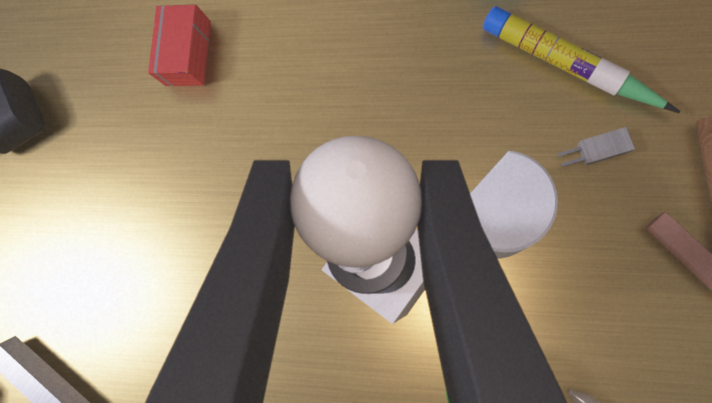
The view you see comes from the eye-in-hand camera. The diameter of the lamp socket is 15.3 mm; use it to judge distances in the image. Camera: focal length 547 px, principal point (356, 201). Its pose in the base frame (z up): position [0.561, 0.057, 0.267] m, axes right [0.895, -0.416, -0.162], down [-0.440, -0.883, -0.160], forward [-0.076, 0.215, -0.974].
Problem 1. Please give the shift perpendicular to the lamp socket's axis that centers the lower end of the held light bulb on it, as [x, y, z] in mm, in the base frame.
[2.0, -1.2, 0.0]

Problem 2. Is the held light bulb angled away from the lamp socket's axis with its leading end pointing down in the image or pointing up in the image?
down

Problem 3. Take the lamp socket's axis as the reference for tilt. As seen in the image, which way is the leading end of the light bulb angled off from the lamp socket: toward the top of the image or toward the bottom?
bottom

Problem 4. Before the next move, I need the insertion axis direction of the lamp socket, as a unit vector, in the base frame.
[0.00, 0.00, -1.00]

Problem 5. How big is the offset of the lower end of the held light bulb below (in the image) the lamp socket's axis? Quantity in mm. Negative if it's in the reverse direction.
0

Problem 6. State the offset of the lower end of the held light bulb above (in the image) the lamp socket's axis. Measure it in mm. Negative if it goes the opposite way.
0

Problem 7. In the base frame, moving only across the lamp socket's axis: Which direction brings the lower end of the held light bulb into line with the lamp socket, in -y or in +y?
-y

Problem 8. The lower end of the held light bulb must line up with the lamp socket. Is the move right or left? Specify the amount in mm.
right, 2 mm

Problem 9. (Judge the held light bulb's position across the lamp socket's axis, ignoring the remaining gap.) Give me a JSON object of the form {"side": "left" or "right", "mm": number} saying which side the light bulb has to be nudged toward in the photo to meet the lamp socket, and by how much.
{"side": "right", "mm": 2}

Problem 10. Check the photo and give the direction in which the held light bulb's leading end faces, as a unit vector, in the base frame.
[-0.26, -0.19, -0.95]

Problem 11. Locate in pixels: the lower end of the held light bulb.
(356, 250)

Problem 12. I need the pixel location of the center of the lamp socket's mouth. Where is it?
(366, 252)

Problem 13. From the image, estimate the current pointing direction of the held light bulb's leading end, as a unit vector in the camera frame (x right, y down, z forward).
[0.00, 0.43, 0.90]

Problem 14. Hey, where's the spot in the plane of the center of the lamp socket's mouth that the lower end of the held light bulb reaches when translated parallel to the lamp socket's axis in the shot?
(358, 251)

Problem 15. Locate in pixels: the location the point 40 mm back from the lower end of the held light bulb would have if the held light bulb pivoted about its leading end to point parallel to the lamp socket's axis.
(325, 236)

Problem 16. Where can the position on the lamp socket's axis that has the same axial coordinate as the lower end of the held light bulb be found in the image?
(364, 251)
